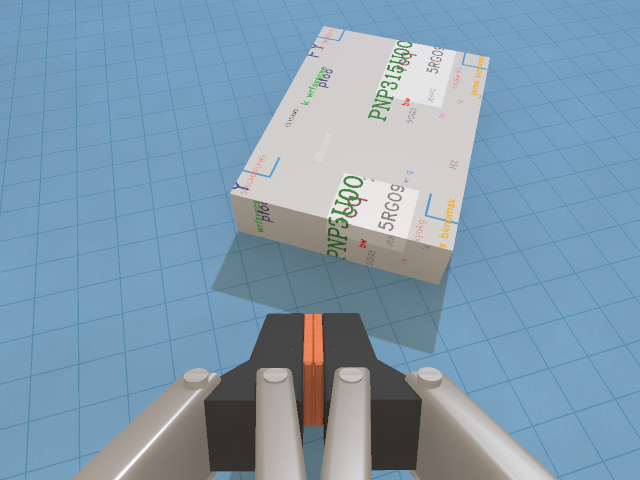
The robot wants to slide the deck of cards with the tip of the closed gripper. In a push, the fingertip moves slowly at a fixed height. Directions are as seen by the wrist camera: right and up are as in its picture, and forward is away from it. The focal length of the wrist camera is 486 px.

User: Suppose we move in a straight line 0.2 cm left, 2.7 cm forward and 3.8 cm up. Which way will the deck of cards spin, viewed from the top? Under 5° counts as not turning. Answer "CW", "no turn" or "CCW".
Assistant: CW

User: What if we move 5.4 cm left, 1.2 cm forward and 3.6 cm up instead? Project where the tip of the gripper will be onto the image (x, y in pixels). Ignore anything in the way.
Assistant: [122, 204]
